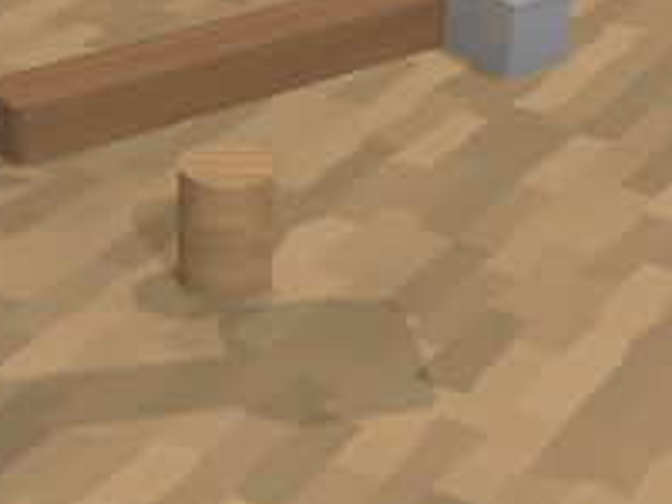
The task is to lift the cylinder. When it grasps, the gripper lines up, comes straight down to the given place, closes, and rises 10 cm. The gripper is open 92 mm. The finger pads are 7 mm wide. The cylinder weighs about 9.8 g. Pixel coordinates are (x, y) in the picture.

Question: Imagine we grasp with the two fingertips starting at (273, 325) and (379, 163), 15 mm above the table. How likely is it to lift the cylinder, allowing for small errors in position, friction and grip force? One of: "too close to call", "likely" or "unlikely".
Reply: unlikely
